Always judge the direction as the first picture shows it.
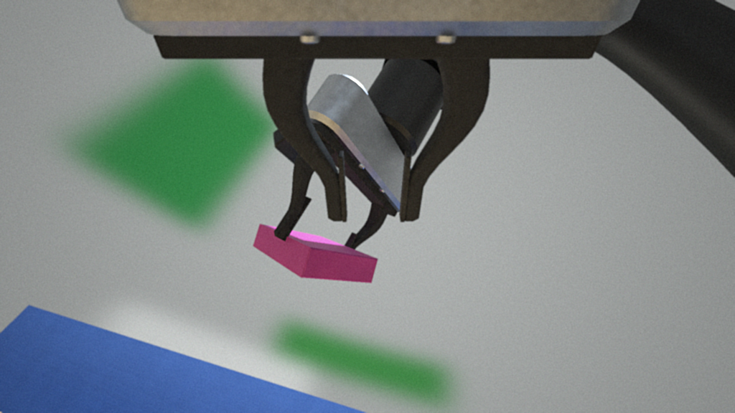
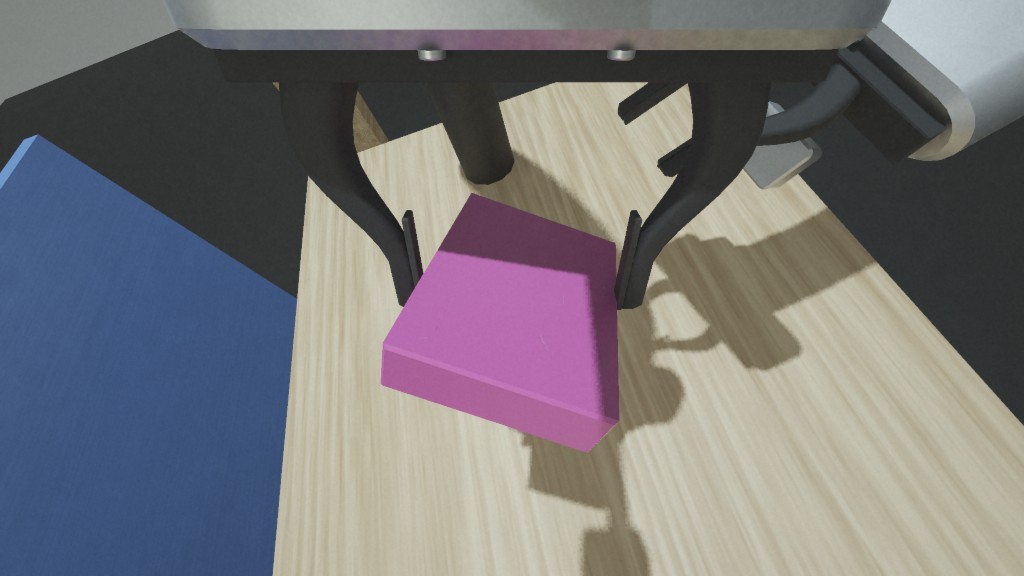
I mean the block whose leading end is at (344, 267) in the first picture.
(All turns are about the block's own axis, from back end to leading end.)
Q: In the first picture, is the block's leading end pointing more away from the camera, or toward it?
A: toward

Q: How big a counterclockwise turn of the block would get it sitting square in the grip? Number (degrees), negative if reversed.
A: -15.6
